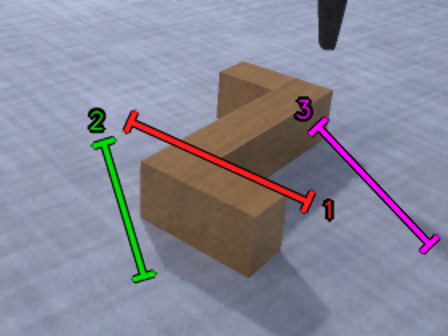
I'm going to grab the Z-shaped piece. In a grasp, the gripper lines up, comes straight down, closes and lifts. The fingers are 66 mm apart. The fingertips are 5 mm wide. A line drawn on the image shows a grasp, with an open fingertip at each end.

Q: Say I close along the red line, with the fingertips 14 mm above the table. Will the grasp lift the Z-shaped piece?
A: Yes
